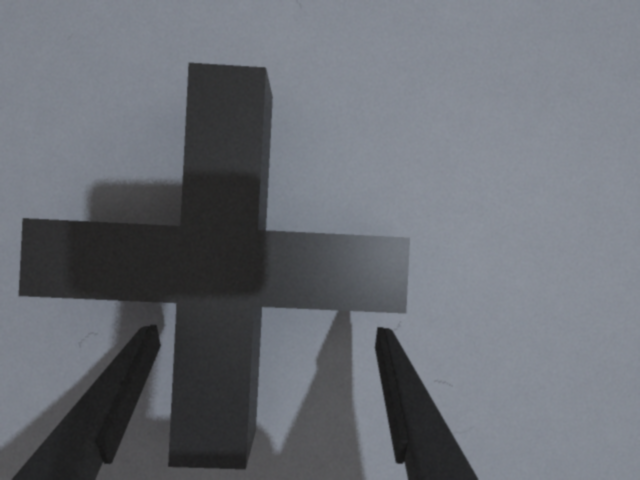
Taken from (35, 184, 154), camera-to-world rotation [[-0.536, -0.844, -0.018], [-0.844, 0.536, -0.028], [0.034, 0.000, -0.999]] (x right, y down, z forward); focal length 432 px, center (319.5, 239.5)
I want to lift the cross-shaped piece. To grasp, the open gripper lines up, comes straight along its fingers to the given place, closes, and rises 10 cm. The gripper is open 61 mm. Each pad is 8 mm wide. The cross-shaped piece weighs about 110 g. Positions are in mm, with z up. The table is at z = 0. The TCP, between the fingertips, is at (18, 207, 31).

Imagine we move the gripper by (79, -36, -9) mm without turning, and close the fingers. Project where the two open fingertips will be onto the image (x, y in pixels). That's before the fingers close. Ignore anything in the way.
(129, 44) and (331, 50)

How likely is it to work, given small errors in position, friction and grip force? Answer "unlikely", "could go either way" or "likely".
could go either way
